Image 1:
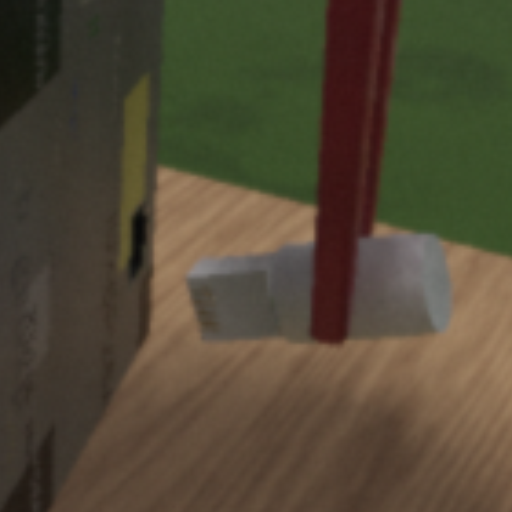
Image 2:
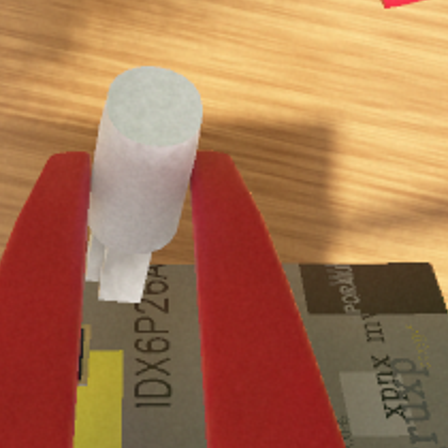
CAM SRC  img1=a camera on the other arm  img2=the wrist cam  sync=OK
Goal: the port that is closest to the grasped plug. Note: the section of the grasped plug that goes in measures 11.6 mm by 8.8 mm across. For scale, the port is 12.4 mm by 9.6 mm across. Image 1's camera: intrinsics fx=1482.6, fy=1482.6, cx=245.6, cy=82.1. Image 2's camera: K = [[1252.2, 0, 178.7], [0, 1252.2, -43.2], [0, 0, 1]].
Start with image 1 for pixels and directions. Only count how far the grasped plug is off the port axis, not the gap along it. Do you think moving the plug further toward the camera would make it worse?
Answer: Yes
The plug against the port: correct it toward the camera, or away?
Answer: away
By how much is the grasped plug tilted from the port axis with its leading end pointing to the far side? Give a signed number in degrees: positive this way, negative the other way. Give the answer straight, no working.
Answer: 16
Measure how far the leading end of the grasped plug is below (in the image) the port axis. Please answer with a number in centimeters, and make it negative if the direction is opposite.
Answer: 0.77
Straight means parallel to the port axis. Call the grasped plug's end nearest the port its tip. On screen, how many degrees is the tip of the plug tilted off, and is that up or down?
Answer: 12°, down
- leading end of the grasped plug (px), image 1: (200, 300)
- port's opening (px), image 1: (137, 242)
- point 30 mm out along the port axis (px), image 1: (313, 269)
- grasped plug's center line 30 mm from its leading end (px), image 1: (377, 287)
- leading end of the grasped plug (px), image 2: (120, 270)
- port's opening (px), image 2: (59, 354)
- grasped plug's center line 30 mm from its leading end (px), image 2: (145, 149)
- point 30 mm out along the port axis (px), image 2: (55, 196)
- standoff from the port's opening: 1.36 cm
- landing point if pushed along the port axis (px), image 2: (120, 339)
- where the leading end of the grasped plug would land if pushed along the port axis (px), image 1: (119, 287)
